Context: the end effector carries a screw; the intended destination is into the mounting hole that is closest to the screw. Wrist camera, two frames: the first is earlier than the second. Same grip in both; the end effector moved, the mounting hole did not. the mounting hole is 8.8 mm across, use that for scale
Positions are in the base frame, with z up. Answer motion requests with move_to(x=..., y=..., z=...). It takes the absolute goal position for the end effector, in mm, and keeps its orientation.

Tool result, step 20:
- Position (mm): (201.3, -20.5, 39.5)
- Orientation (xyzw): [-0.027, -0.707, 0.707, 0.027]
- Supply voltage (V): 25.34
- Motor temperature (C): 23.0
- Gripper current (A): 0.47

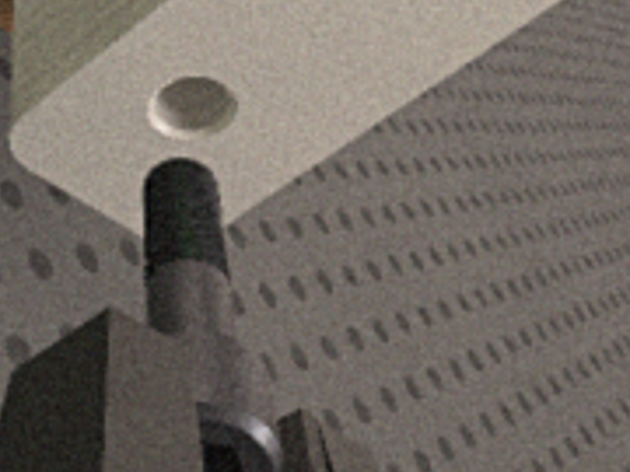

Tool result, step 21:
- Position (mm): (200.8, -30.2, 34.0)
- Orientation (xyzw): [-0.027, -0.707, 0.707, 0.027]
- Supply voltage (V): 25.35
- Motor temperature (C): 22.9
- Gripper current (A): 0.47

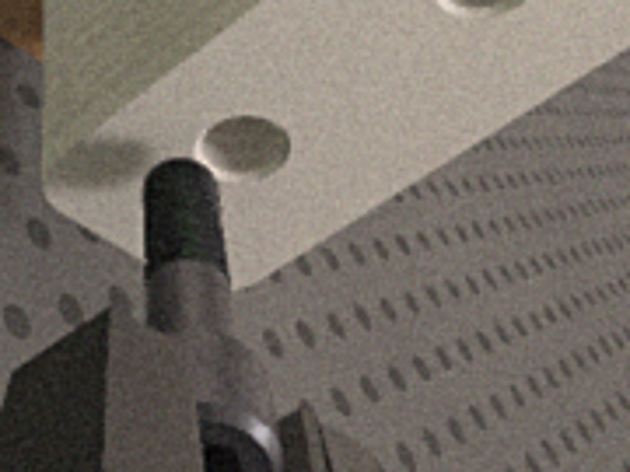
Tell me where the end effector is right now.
(200.8, -30.2, 34.0)
